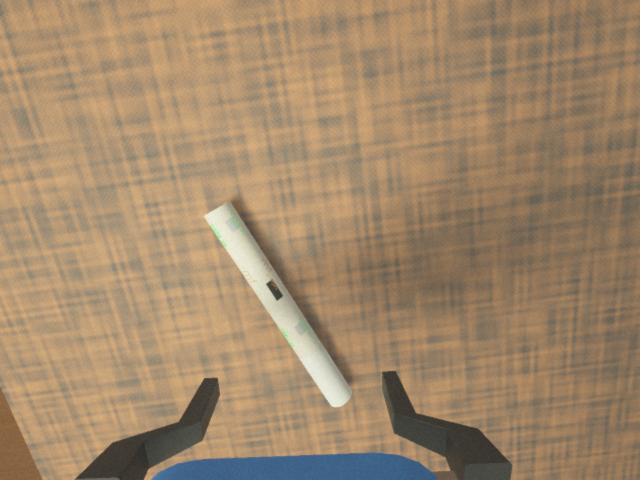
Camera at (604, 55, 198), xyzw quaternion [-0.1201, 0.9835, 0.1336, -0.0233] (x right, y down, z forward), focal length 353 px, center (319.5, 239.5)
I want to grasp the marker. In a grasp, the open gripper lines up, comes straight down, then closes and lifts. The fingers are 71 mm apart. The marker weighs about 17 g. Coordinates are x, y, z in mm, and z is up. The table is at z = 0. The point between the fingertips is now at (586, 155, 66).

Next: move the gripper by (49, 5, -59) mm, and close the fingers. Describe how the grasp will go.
A finger hits the marker on the way in.

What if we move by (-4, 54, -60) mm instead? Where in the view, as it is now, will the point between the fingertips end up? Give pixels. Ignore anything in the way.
(291, 392)

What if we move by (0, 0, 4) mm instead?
(300, 389)

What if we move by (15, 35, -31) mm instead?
(261, 394)

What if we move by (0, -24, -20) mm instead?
(313, 314)
